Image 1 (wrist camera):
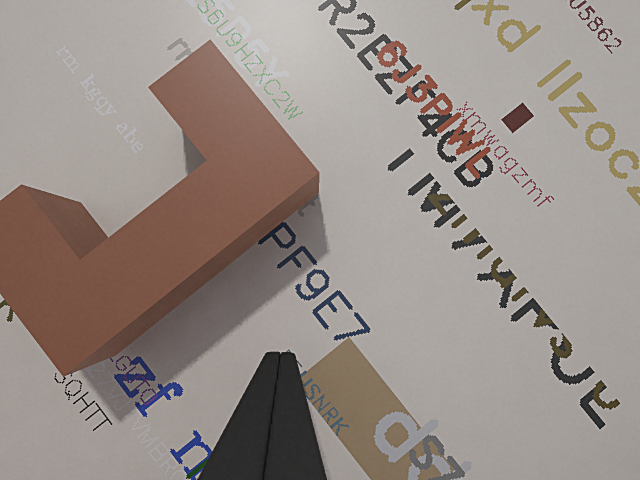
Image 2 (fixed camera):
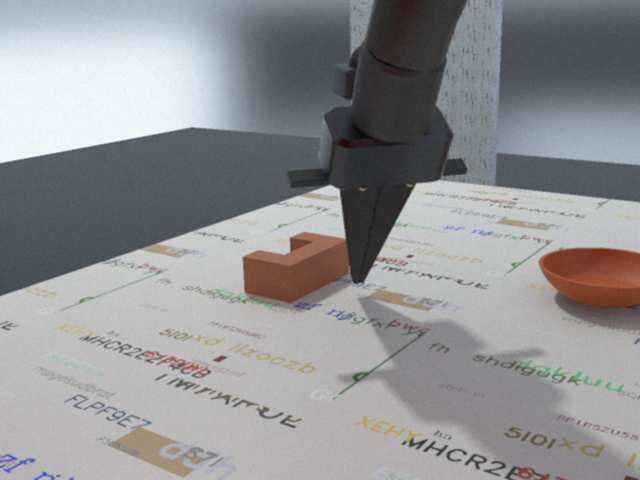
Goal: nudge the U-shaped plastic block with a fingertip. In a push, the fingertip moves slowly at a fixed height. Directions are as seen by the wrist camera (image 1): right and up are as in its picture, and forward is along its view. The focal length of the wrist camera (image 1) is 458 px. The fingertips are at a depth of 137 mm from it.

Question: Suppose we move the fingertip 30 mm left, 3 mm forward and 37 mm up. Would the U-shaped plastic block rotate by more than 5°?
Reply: No.
